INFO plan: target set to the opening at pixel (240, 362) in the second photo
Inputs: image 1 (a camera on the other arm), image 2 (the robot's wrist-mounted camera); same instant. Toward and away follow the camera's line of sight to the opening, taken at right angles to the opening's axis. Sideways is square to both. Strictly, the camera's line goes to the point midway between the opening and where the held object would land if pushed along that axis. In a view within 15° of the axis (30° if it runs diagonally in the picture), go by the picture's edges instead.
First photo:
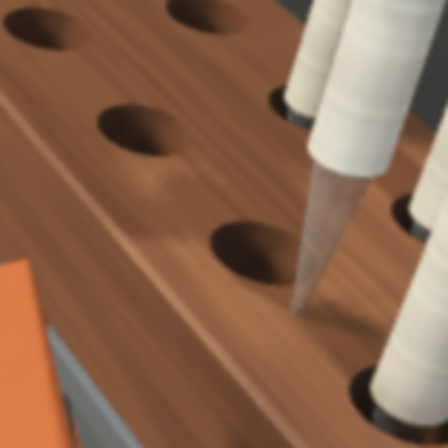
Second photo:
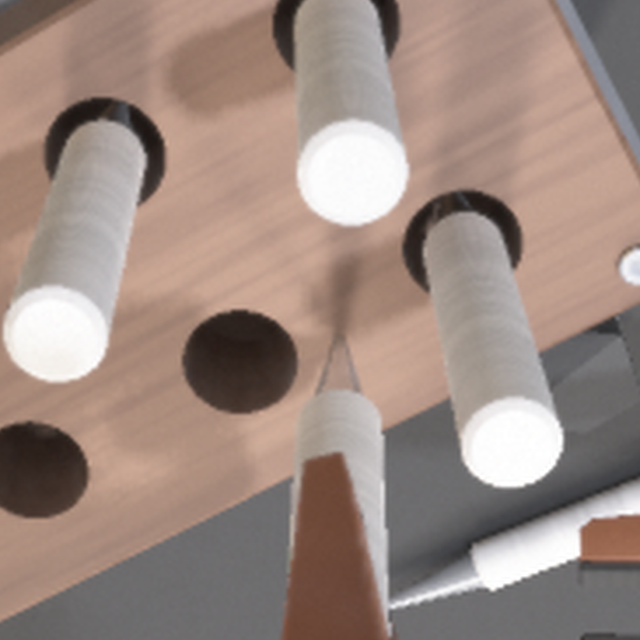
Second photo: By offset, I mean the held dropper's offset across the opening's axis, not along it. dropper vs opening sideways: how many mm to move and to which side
13 mm, left

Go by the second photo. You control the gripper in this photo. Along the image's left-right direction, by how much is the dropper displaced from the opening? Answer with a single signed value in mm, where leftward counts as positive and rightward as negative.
-13 mm

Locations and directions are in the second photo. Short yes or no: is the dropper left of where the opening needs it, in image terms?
No

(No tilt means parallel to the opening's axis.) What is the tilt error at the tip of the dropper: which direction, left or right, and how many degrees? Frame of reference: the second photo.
Right, 2°

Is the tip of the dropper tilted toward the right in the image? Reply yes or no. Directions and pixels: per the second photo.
yes

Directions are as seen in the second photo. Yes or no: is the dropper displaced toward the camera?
Yes
